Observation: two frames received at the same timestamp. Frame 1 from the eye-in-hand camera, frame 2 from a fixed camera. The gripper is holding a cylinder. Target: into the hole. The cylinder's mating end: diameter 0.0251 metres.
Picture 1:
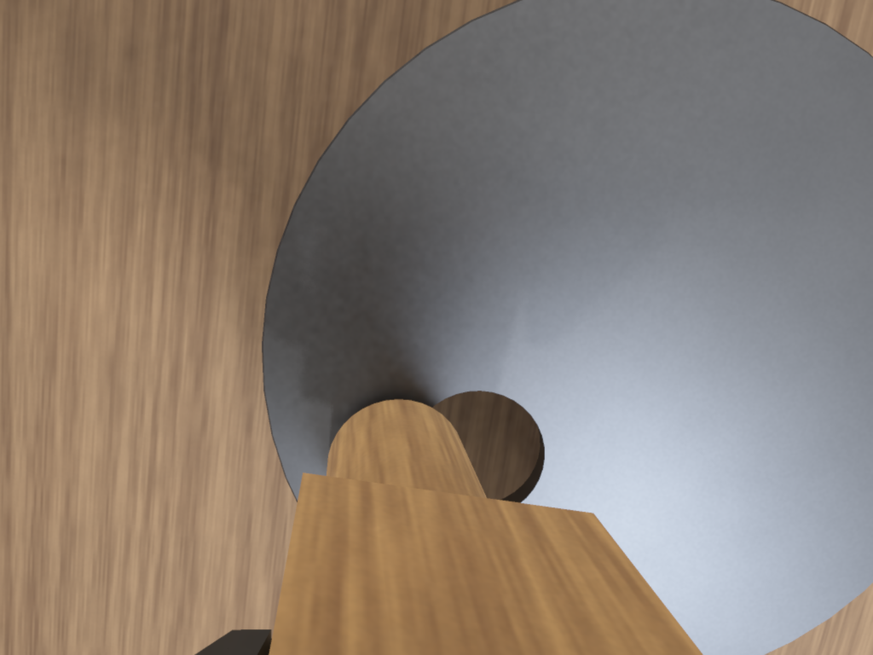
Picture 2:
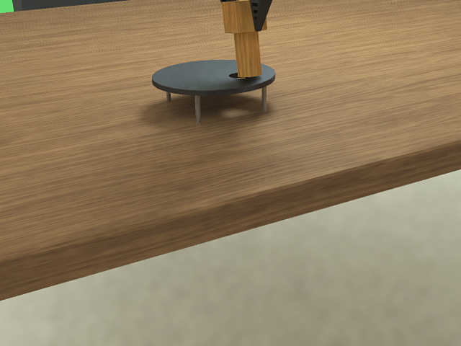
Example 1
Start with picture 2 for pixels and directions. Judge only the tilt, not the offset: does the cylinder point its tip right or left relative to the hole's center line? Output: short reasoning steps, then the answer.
Tip at [249, 75]
50 mm back along its center line: [245, 26]
If it were straight, that would be at [248, 26]
The difference has a component of 3.6 px left
At about 0.99 px/mm, that's 3.6 / 0.99 = 3.6 mm
Its tail end leans asin(3.6 / 50) = 4° that way, so its tip points right
So: right
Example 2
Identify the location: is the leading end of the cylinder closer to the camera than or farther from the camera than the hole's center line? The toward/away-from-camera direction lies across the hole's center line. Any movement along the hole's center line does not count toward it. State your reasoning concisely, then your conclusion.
Picture 2: tip at [249, 75], hole at [240, 75]
Picture 1: tip at [396, 465], hole at [477, 455]
Let g be the gap along the axis, d the offset away from picture 2's camera, and s the offset to the right in picture 2
s ≈ 9.6 mm
In picture 2 it looks -0.1 mm out along the axis: 0.97 g + 0.24 d = -0.1
In picture 1 it looks -14.8 mm across the axis (right is positive): 0.68 d - 0.73 s = -14.8
Solving: g = 2.7 mm, d = -11.5 mm
So: closer
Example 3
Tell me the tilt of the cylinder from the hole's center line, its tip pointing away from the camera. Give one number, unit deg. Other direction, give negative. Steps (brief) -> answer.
If it were straight, the cylinder would be seen about 76° from end-on
It's seen about 82° from end-on
Its tail end leans 82 - 76 = 6° farther from the camera, so its tip points closer to the camera
So: -6
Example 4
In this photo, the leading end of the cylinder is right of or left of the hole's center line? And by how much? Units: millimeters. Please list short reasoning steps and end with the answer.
Tip at [249, 75], hole at [240, 75]
Gap along the axis ≈ 2.8 mm
Pushed straight in, it lands at [249, 77]
Its miss has a component of 9.2 px right
Scale that way ≈ 0.95 px/mm
Offset = 9.2 / 0.95 = 9.7 mm
So: right, 9.7 mm
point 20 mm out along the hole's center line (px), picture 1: [485, 505]
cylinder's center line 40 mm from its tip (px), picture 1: [419, 598]
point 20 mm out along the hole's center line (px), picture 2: [240, 56]
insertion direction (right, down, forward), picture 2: [0.03, 0.92, 0.39]
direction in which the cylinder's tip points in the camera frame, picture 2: [0.10, 0.95, 0.29]
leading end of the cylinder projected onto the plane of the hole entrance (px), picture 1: [397, 459]
